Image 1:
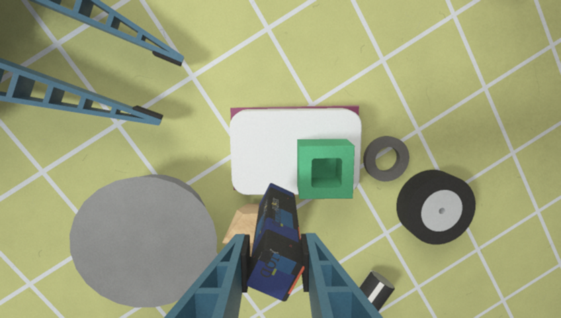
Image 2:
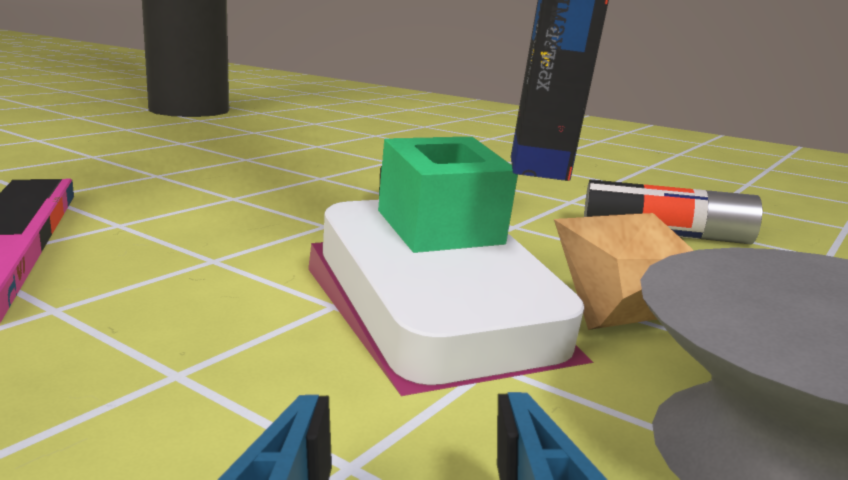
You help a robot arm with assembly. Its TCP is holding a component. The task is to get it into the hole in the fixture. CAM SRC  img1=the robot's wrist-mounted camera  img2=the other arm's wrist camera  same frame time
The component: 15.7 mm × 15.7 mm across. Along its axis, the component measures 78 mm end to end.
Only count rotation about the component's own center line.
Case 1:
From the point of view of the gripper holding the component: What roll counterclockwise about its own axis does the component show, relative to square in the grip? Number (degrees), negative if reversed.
-26
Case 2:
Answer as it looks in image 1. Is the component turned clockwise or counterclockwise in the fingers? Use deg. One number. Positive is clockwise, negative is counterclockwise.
26
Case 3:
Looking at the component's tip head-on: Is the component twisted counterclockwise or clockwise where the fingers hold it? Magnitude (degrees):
26° counterclockwise
